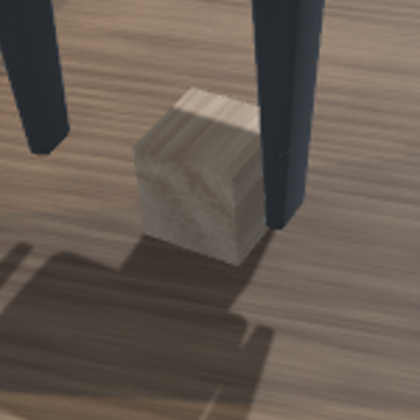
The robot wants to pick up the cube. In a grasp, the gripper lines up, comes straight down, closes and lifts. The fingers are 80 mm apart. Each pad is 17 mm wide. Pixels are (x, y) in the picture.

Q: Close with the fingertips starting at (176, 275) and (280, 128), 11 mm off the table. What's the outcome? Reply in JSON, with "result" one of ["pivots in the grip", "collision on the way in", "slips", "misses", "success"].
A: {"result": "success"}
